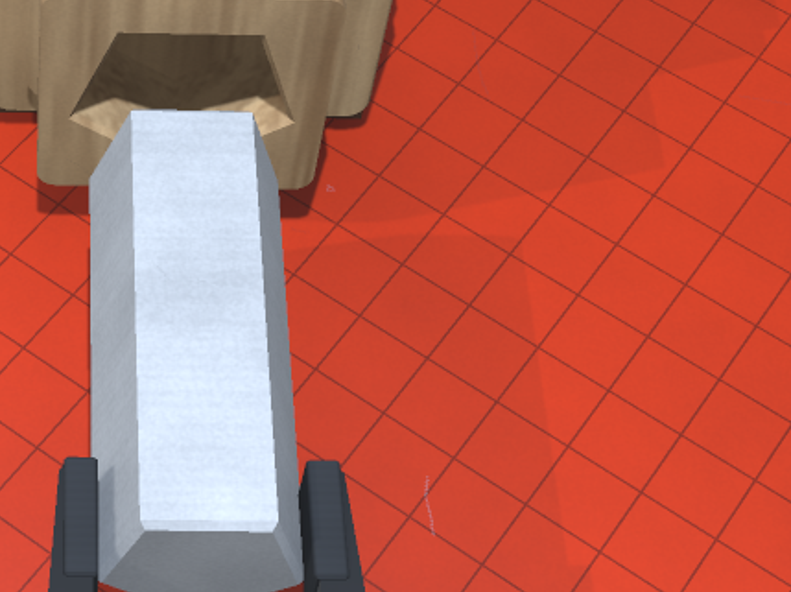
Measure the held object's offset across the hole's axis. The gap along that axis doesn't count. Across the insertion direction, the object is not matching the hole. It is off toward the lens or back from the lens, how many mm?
Back from the lens, 1.2 mm.
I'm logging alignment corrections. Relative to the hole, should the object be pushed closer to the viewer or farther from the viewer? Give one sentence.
It should be pushed closer to the viewer.
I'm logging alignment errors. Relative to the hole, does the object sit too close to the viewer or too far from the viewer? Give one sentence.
It sits too far from the viewer.
